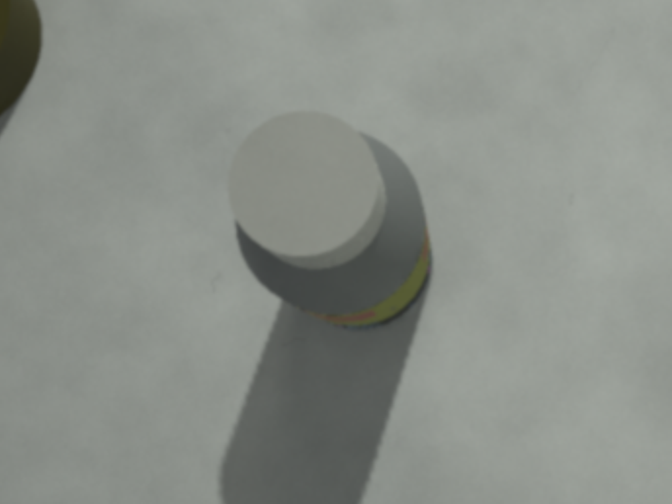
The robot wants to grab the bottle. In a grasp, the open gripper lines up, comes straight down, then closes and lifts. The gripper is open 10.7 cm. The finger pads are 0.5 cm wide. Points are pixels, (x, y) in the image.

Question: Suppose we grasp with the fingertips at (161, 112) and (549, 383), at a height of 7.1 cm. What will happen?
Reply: It's held firmly, and lifts cleanly.
